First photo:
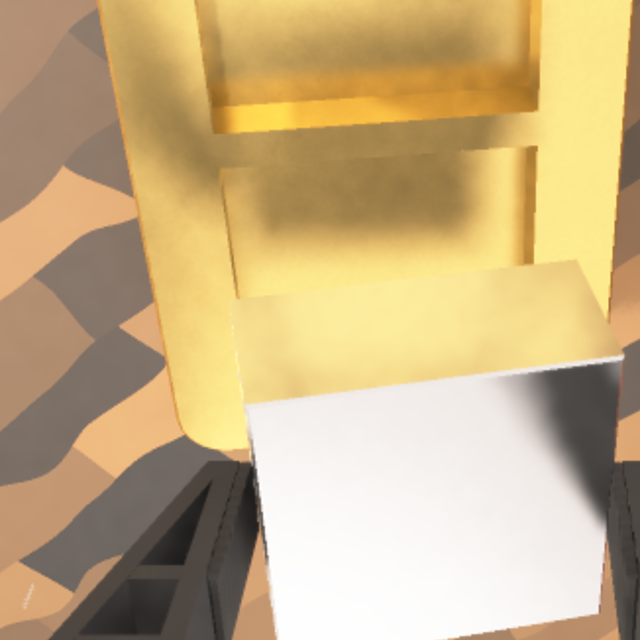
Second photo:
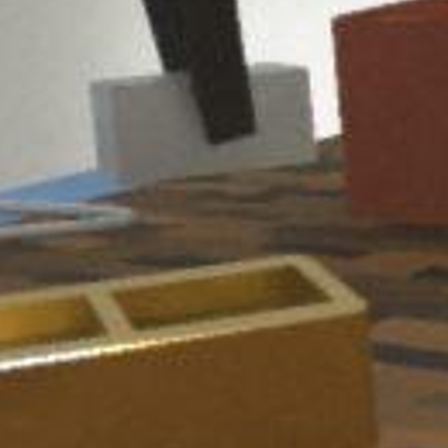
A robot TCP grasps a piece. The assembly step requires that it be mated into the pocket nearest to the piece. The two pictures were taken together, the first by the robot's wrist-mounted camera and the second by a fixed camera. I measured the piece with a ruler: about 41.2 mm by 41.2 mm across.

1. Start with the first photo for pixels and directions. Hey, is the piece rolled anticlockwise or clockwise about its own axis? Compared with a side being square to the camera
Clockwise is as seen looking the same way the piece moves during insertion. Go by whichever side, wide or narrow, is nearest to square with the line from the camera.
Clockwise
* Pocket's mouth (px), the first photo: [387, 291]
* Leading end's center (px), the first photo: [410, 414]
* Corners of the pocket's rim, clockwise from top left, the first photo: [218, 169], [537, 145], [529, 394], [253, 420]
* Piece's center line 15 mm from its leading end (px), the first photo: [433, 493]
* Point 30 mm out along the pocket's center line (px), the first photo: [411, 424]
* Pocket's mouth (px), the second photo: [218, 296]
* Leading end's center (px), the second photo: [204, 166]
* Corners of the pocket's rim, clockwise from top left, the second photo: [108, 291], [293, 264], [335, 301], [134, 331]
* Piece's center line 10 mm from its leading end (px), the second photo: [200, 120]
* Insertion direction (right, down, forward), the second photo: [0.08, 0.99, 0.08]
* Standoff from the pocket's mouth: 28.6 mm
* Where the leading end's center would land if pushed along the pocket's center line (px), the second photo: [216, 296]
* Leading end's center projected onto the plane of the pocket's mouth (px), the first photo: [387, 288]
